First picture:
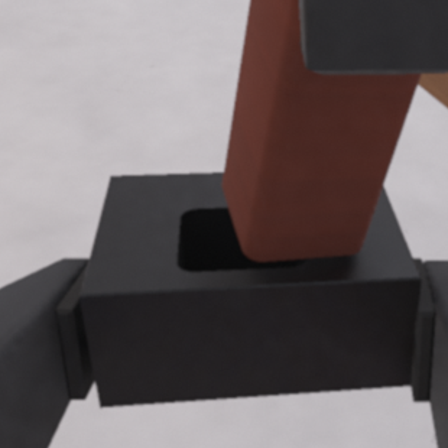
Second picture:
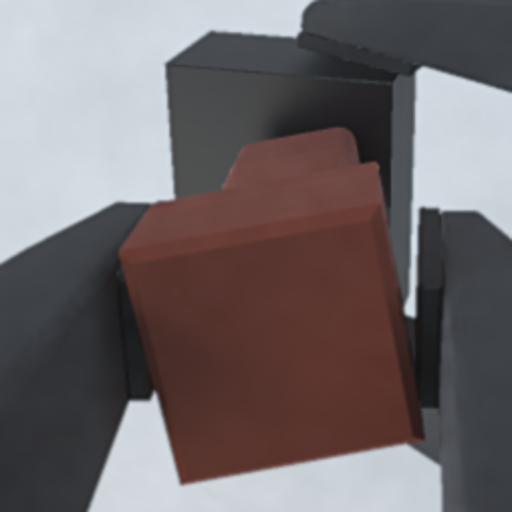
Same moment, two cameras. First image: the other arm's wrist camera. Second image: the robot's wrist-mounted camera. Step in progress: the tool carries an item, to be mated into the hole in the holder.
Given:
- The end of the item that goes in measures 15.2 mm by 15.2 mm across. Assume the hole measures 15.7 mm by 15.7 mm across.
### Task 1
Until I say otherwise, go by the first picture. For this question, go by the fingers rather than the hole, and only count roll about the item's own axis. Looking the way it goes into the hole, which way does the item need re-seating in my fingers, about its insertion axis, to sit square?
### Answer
Clockwise
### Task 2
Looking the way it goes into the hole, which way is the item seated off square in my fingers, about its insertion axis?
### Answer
Counterclockwise
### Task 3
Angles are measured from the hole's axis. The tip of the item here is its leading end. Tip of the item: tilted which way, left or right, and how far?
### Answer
10° to the left
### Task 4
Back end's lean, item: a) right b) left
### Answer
a
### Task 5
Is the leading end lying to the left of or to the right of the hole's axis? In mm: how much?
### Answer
Right, 6 mm
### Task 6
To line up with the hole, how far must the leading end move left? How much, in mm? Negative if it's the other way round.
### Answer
6
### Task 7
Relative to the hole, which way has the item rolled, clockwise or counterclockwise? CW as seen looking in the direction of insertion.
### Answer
Counterclockwise
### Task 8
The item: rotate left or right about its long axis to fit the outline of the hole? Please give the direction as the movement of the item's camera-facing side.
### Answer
Left
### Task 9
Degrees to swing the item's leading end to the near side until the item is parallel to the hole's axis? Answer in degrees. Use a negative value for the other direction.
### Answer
13
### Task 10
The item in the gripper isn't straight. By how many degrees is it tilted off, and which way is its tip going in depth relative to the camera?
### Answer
13°, tip away from the camera
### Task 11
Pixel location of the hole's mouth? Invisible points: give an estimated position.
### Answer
(241, 236)
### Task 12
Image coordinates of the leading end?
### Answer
(290, 219)
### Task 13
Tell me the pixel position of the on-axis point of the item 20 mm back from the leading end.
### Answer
(322, 84)
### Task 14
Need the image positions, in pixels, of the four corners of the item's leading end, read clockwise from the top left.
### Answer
(226, 186), (324, 183), (356, 253), (251, 262)
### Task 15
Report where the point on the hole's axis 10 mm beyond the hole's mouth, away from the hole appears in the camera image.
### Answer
(238, 164)
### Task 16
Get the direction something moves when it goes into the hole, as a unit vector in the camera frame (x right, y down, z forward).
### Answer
[-0.03, 0.84, 0.54]
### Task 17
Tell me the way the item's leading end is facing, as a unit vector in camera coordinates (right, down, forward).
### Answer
[-0.22, 0.69, 0.68]
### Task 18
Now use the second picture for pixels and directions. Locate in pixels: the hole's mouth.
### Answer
(307, 225)
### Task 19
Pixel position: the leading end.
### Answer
(305, 190)
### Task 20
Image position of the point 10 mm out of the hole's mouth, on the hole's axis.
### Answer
(285, 258)
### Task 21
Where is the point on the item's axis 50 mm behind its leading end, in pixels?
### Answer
(279, 334)
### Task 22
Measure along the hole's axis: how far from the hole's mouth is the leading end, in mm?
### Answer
2 mm
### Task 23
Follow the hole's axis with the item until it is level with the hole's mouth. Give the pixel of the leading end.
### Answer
(310, 183)
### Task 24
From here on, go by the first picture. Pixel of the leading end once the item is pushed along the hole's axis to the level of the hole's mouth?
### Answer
(290, 236)
